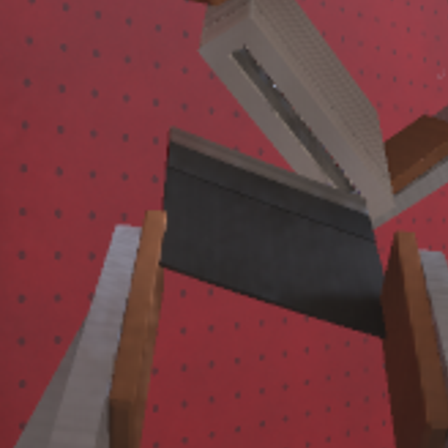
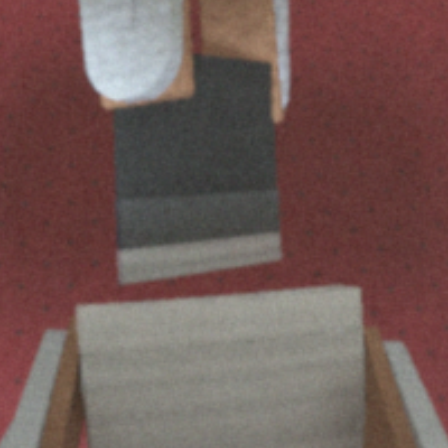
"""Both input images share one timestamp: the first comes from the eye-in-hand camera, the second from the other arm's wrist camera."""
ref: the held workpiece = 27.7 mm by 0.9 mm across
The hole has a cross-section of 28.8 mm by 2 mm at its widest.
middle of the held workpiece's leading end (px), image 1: (269, 166)
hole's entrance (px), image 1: (301, 133)
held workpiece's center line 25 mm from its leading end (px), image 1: (282, 286)
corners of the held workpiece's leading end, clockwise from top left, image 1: (173, 126), (362, 198), (359, 203), (170, 131)
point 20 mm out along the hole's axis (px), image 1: (305, 225)
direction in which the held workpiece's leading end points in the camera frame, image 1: [-0.08, -0.35, 0.93]
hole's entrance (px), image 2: (218, 299)
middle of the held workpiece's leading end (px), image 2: (207, 270)
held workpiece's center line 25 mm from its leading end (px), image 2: (199, 80)
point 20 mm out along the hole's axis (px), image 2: (208, 139)
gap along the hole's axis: 3.4 mm
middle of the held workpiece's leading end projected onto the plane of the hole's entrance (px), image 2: (208, 296)
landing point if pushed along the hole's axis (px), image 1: (269, 152)
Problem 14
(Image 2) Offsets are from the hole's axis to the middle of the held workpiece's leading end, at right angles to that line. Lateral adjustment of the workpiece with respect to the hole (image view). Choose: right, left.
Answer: Right
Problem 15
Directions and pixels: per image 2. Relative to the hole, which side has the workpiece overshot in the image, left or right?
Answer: Left
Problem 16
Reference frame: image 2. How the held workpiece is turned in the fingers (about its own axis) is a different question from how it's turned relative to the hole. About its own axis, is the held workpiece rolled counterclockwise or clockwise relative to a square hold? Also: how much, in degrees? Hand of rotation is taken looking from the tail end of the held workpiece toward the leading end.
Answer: clockwise, 19°
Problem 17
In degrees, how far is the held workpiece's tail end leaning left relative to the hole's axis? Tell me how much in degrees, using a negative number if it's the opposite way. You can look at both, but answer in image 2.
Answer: -1
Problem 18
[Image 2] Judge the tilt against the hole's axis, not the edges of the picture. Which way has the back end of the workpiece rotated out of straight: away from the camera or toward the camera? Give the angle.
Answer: Toward the camera, 5°
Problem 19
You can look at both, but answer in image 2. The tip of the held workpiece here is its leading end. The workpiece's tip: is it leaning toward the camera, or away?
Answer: away
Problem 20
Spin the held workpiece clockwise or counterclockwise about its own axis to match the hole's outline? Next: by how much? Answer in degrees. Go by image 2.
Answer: clockwise, 30°
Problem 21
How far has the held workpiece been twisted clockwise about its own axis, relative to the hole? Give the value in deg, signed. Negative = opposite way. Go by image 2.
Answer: -30
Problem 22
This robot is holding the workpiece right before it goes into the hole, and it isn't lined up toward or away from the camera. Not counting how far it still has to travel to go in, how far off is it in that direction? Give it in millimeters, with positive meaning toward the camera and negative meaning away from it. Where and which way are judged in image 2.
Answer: -5.0 mm
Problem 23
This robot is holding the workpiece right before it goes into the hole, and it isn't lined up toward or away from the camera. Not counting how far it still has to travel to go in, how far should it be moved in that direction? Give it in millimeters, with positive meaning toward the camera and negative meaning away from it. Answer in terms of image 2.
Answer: +5.0 mm
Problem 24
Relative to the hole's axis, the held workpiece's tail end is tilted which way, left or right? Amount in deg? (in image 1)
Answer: right, 4°
